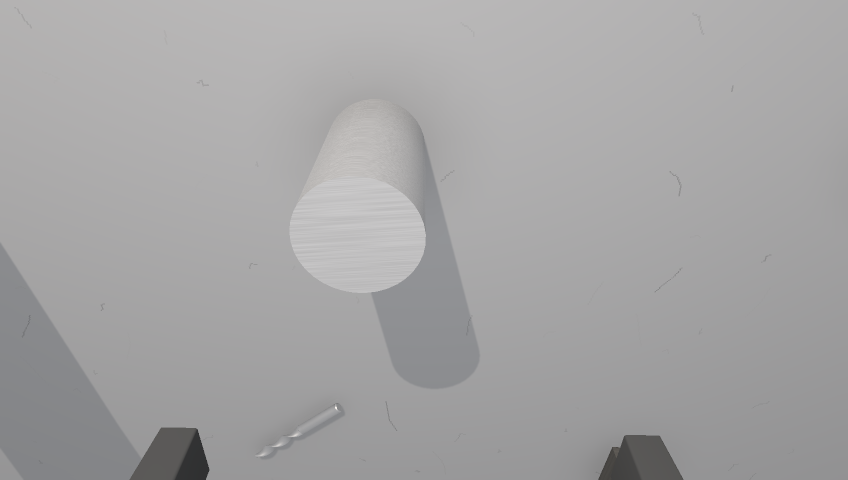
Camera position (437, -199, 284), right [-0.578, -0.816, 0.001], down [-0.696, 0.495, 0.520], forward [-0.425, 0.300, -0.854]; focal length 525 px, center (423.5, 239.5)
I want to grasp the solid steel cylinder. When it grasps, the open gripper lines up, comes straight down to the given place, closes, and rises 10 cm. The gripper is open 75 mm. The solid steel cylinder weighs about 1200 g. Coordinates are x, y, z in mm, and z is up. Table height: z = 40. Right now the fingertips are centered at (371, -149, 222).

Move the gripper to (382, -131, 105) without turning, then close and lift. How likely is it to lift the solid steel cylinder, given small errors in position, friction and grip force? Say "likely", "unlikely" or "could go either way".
could go either way
